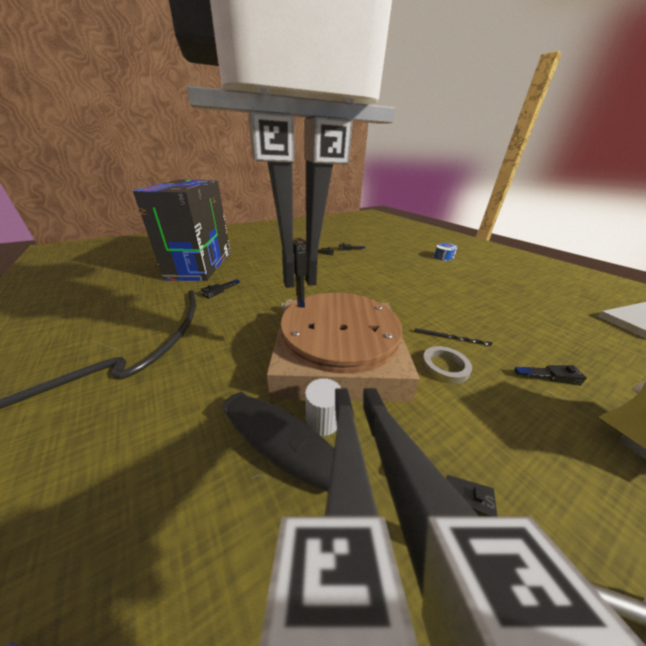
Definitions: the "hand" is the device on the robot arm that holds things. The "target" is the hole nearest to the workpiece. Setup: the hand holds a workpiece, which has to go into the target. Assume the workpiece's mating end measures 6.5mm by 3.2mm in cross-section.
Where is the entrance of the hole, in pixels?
[311, 326]
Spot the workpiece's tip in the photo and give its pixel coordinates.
[300, 306]
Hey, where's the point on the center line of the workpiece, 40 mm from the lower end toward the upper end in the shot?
[298, 245]
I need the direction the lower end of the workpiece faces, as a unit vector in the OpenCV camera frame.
[-0.01, 0.85, 0.53]
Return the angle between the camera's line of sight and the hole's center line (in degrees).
55°
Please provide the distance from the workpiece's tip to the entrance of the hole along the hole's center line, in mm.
15.7 mm
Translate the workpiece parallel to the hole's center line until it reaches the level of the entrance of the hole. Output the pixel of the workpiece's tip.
[301, 325]
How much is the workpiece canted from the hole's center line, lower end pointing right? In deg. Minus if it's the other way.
1
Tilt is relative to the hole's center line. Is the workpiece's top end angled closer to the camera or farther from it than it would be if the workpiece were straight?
It's angled farther from the camera.
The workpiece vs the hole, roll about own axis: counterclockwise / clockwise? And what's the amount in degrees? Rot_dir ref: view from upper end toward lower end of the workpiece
Unclear from this view: probably between 9° counterclockwise and 53° counterclockwise. I'd look again from closer, or from another side.
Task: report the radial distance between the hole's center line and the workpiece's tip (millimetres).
7.2 mm
